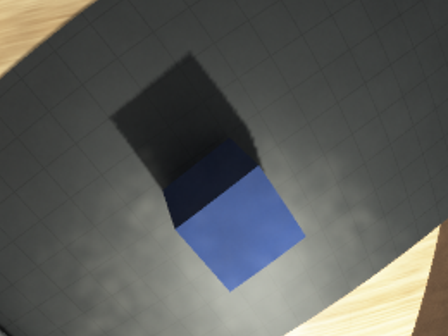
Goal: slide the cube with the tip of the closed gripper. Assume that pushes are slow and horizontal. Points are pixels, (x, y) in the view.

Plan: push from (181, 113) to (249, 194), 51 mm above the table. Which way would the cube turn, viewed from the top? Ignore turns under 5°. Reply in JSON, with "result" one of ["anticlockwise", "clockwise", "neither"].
{"result": "clockwise"}
